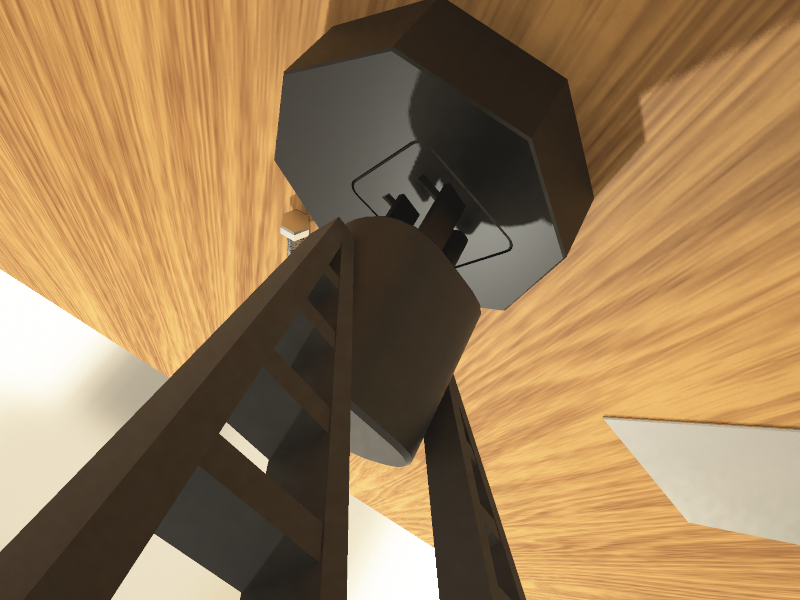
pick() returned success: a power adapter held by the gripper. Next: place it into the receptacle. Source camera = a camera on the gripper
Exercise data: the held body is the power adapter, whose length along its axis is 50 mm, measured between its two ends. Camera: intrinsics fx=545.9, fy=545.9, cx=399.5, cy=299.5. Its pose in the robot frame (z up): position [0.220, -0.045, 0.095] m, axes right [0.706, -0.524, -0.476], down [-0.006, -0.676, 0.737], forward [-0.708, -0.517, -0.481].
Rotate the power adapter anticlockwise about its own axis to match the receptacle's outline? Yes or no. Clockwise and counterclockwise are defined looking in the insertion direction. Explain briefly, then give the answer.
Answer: Across its tip, its midline runs from (424, 188) to (463, 243)
Matched to the receptacle, that would run from (418, 190) to (469, 241)
So it's rolled about 12° clockwise
Final answer: yes
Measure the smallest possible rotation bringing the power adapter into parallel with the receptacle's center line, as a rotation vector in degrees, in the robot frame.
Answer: [-3, -1, 0]
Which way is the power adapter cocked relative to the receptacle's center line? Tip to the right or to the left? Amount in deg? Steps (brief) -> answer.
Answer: Tip at (444, 216)
30 mm back along its center line: (381, 328)
If it were straight, that would be at (374, 323)
The difference has a component of 8.6 px to the right
At about 5.33 px/mm, that's 8.6 / 5.33 = 1.6 mm
Its rear end leans asin(1.6 / 30) = 3° that way, so its tip points to the left
Final answer: left, 3°
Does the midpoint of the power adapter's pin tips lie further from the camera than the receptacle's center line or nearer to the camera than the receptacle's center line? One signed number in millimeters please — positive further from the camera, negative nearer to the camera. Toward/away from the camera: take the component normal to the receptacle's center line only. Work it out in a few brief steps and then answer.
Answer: Tip at (444, 216), receptacle at (428, 215)
Gap along the axis ≈ 1.9 mm
Pushed straight in, it lands at (448, 210)
Its miss has a component of 14.8 px nearer to the camera
Scale that way ≈ 2.88 px/mm
Offset = 14.8 / 2.88 = 5.1 mm
Final answer: -5.1
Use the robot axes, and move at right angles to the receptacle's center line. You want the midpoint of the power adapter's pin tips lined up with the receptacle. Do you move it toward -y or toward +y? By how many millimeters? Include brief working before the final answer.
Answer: Move to the right ≈ -3.2 mm, along [0.56, -0.83, 0.00]
Move further from the camera ≈ 5.2 mm, along [-0.83, -0.56, 0.00]
y: -3.2 × -0.83 + 5.2 × -0.56 = -0.3 mm
Final answer: -y, 0.3 mm
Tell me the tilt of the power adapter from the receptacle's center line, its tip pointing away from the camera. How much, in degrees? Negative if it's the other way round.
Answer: -1
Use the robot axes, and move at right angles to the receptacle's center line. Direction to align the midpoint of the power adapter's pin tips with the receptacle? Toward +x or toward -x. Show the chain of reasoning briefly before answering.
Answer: Move to the right ≈ -3.2 mm, along [0.56, -0.83, 0.00]
Move further from the camera ≈ 5.2 mm, along [-0.83, -0.56, 0.00]
x: -3.2 × 0.56 + 5.2 × -0.83 = -6.1 mm
Final answer: -x
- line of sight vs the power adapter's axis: 52°
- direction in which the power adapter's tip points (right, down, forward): [0.43, -0.77, 0.46]
